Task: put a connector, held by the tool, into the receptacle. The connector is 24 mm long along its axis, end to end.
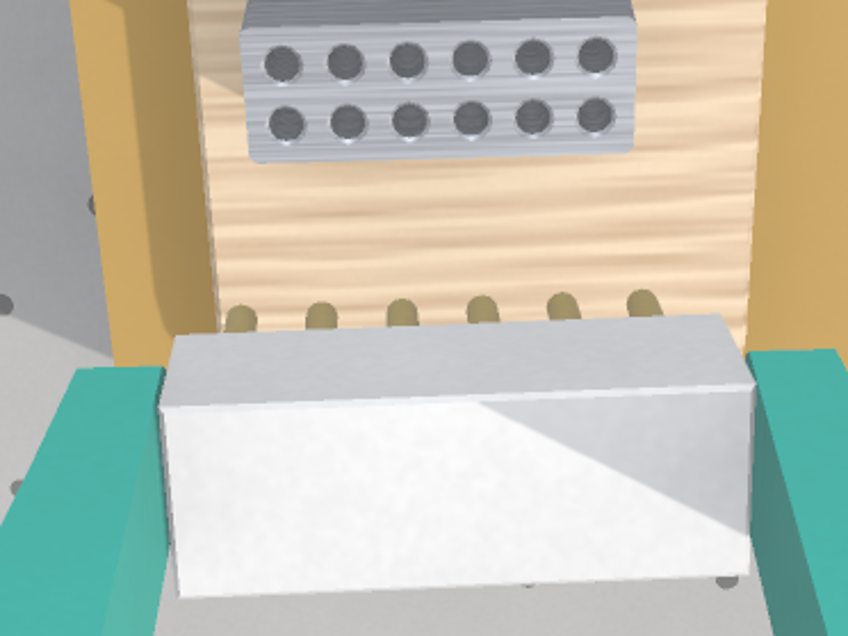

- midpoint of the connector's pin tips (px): (443, 350)
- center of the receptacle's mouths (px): (439, 91)
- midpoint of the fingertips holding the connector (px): (456, 419)
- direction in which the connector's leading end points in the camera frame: [-0.03, -0.42, 0.91]
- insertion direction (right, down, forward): [0.00, -0.56, 0.83]
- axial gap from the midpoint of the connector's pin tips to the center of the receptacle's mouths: 44.9 mm
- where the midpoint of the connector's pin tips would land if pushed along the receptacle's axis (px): (439, 94)
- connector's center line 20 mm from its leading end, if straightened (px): (445, 515)
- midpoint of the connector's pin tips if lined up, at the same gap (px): (442, 346)

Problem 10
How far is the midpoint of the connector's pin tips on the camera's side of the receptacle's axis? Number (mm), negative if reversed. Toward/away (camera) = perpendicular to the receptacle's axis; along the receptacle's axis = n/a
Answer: -0.2

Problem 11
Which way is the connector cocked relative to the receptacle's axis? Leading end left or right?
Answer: left

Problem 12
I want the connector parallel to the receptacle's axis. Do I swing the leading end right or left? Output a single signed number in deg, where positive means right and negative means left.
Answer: +2

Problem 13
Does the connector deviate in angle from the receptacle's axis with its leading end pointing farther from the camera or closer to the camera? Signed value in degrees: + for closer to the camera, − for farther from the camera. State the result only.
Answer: -9
